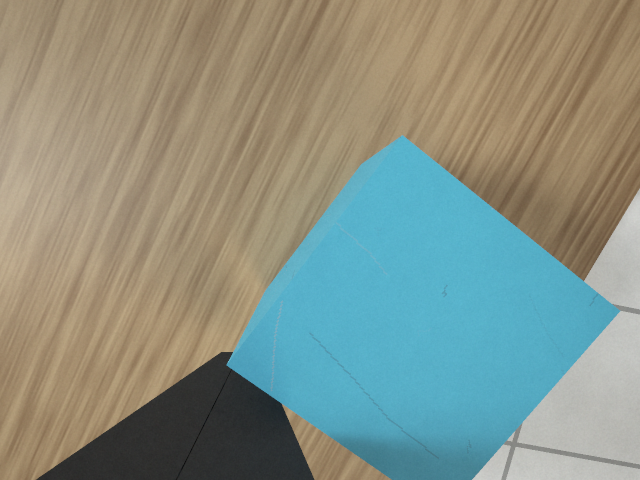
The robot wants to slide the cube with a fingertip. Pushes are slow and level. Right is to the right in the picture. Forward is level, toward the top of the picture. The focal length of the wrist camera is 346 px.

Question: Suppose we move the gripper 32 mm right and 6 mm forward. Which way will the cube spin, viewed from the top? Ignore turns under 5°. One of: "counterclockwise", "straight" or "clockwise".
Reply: counterclockwise
